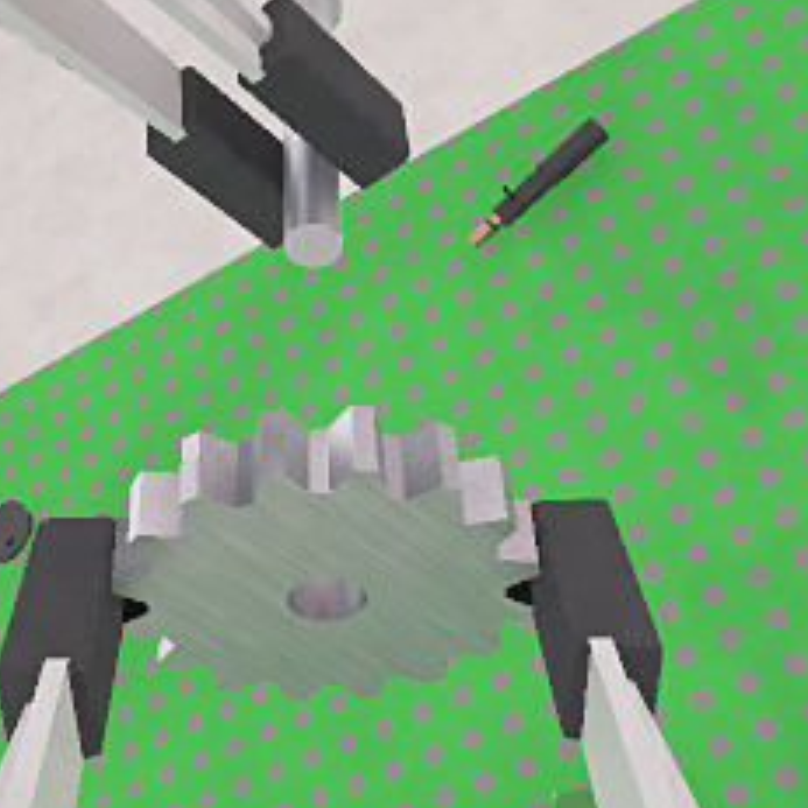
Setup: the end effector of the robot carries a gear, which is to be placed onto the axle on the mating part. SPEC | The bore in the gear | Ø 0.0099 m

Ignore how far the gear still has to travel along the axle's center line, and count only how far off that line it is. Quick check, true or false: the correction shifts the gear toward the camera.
True
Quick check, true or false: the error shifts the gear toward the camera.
False
